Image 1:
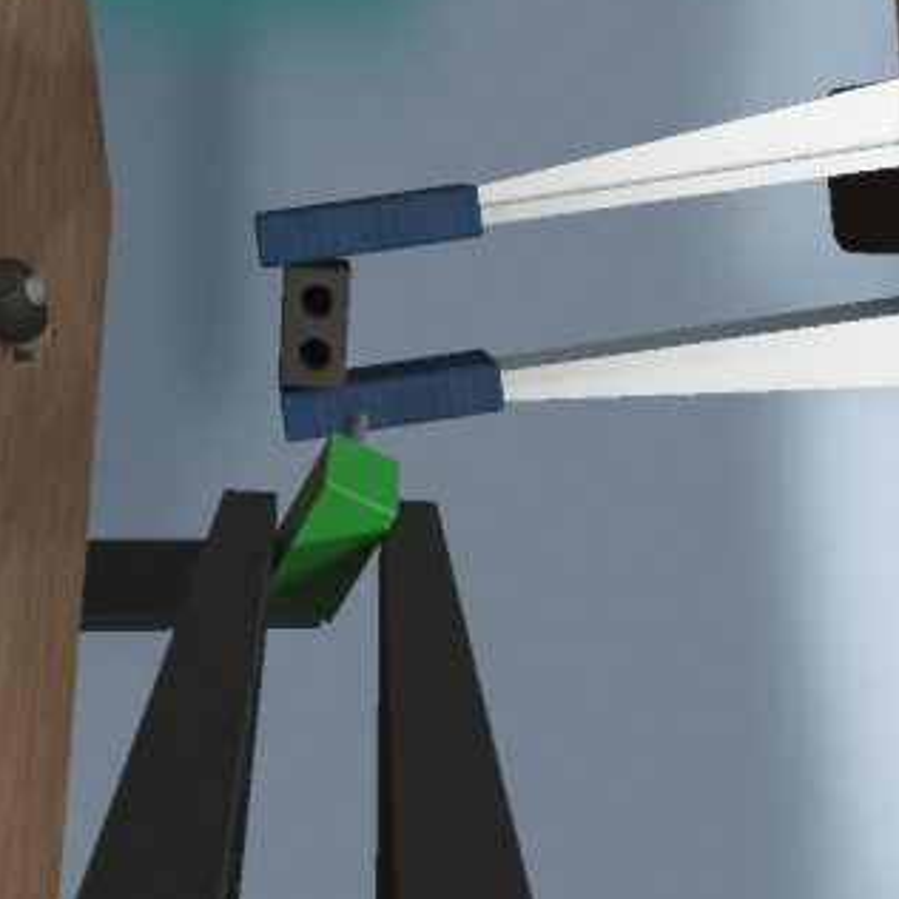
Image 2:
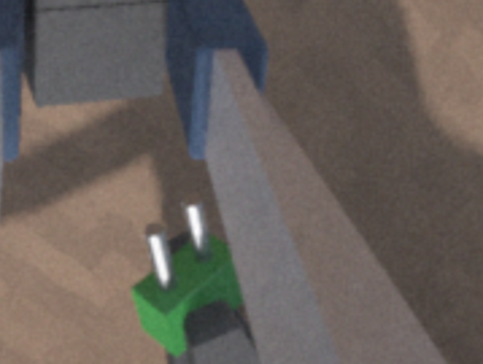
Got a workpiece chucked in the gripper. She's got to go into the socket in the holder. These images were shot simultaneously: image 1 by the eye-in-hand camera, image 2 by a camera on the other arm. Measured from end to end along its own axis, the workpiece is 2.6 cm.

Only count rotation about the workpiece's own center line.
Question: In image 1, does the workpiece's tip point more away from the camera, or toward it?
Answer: away
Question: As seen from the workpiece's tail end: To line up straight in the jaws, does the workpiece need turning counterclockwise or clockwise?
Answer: counterclockwise
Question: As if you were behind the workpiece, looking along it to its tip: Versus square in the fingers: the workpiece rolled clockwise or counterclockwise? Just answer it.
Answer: clockwise
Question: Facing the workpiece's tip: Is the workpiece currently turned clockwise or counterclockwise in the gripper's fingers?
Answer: counterclockwise
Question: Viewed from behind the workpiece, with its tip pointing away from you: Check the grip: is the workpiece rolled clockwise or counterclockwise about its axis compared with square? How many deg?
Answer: clockwise, 23 deg
